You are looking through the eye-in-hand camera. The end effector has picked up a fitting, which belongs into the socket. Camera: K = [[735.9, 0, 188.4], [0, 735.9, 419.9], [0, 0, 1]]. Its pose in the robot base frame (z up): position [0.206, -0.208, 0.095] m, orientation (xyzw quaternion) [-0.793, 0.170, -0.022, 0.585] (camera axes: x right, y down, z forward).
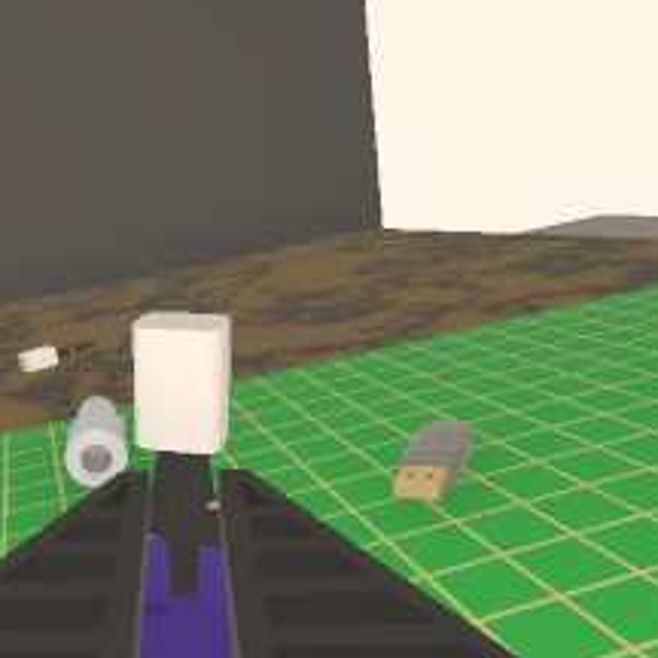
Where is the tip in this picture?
(183,590)
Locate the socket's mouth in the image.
(153,608)
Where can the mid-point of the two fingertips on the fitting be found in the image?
(184,486)
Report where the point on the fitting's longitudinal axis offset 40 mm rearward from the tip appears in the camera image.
(182,363)
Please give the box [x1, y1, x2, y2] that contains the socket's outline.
[136, 601, 171, 616]
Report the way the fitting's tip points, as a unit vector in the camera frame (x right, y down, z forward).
[0.00, 0.93, 0.36]
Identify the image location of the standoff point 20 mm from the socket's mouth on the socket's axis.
(150,500)
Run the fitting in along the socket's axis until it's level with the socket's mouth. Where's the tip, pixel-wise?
(183,595)
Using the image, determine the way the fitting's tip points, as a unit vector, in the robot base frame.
[-0.14, 0.09, -0.99]
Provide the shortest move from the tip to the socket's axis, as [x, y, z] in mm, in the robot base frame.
[-5.8, -2.0, 0.6]
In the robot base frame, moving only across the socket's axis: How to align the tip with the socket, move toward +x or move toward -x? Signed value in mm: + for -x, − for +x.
5.8
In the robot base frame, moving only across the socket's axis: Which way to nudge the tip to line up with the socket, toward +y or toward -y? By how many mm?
-y, 2.0 mm
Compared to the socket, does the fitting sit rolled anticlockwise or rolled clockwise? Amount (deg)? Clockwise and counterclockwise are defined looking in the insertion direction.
Unclear from this view: probably between 20 degrees clockwise and 18 degrees anticlockwise. I'd look again from closer, or from another side.
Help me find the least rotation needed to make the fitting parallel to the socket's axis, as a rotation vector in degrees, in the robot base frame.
[0, 0, 0]
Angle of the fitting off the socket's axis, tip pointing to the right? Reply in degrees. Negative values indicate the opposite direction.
0
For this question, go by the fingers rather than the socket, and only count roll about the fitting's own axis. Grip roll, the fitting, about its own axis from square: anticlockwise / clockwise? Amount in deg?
Can't tell exactly from this view: somewhere between 44 degrees clockwise and 6 degrees clockwise. I'd look again from closer, or from another side.
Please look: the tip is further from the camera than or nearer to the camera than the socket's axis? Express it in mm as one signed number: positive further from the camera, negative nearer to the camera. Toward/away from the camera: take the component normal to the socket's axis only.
3.4
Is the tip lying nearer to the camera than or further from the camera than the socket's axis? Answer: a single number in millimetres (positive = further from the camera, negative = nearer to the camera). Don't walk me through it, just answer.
3.4
